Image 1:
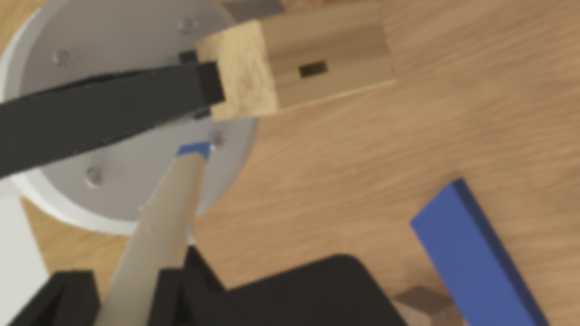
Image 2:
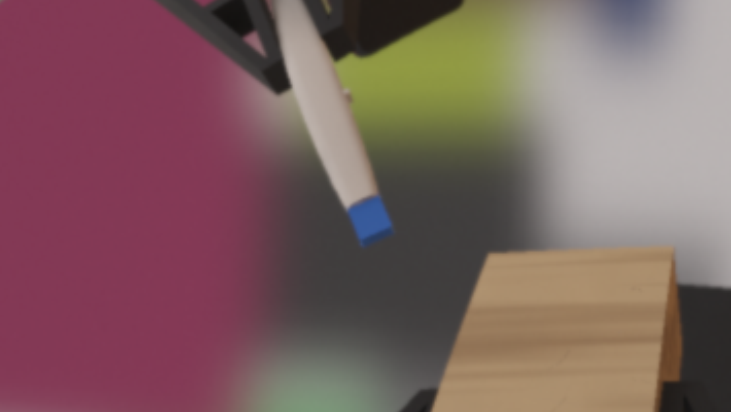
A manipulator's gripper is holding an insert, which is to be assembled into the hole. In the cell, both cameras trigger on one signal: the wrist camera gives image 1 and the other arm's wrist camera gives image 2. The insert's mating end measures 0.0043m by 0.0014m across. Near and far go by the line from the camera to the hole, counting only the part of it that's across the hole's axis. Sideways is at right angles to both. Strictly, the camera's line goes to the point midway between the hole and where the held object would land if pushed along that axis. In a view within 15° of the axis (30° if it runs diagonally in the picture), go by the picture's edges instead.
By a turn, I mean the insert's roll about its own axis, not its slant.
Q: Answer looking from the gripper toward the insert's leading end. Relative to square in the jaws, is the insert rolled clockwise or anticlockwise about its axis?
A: anticlockwise
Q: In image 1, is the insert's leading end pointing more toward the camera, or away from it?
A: away
